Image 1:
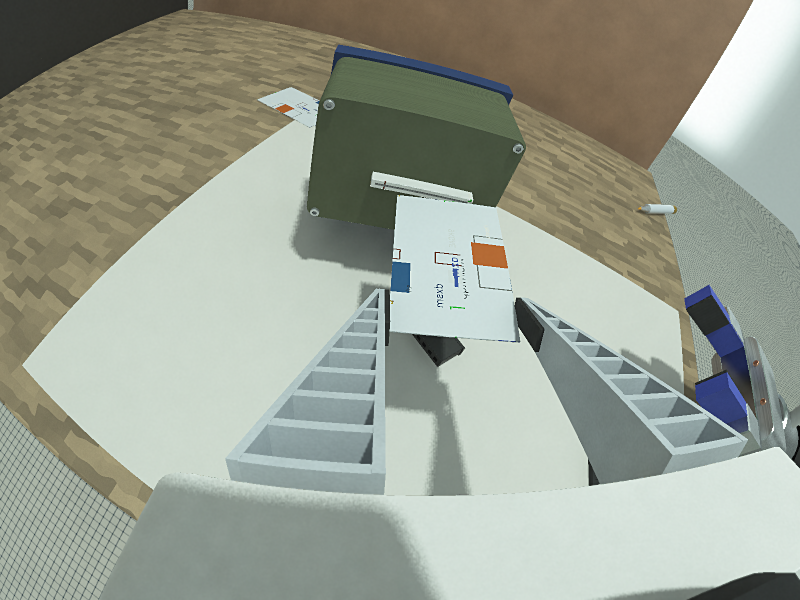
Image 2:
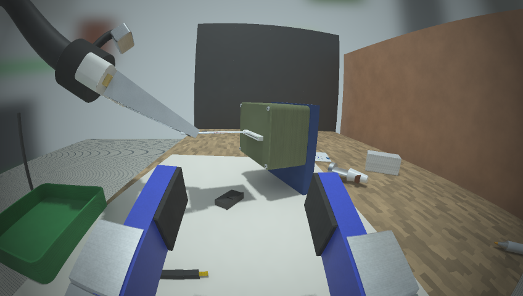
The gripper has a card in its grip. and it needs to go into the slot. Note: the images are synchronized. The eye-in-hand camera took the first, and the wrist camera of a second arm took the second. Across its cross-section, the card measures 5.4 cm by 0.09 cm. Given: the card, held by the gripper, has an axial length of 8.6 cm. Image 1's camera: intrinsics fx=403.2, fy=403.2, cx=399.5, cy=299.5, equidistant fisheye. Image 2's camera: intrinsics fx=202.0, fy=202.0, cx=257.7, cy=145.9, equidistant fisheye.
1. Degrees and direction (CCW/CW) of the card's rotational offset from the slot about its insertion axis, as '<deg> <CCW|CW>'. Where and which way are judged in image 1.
7.5 CCW

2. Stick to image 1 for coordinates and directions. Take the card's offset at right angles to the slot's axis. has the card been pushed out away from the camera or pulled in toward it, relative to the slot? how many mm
pulled in toward the camera, 2.3 mm

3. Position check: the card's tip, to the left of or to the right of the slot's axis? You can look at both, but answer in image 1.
Right

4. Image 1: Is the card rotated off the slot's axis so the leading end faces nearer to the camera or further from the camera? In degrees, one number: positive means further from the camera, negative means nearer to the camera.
1.7
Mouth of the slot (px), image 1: [422, 193]
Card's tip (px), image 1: [447, 201]
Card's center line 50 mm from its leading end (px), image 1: [452, 269]
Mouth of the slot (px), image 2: [249, 135]
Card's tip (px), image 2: [245, 131]
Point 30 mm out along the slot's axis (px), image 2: [229, 135]
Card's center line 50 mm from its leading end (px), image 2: [208, 132]
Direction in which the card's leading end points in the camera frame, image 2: [0.92, -0.04, 0.39]
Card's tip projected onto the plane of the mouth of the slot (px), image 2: [253, 131]
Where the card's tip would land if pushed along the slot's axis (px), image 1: [446, 188]
